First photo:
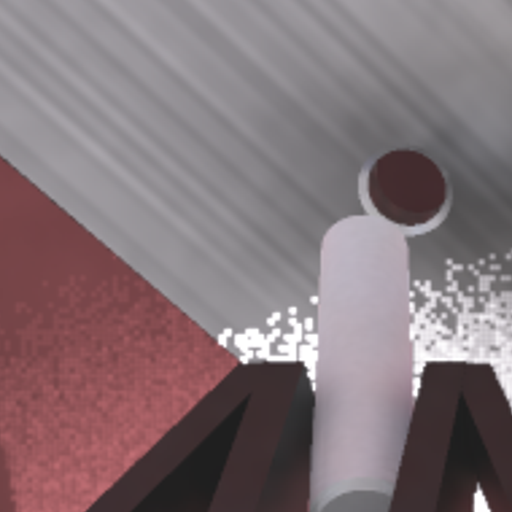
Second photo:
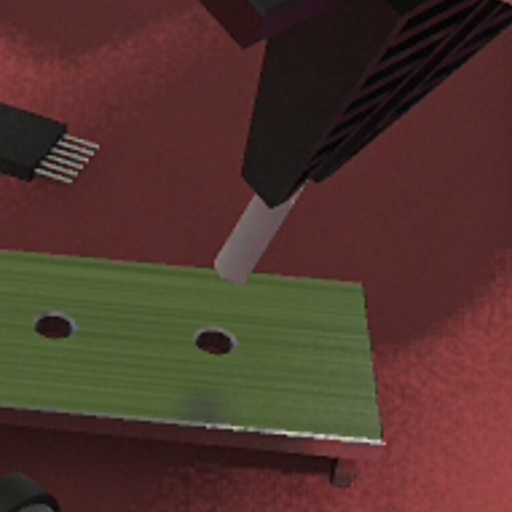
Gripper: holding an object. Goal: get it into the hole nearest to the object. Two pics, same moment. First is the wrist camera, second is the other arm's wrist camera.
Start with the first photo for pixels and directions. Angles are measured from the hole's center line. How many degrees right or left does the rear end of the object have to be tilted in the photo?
11° left.

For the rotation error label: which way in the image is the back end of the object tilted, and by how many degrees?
Right, 11°

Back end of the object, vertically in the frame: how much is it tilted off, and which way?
12°, down

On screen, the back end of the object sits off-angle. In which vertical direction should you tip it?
Up

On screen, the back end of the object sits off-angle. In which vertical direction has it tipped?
Down
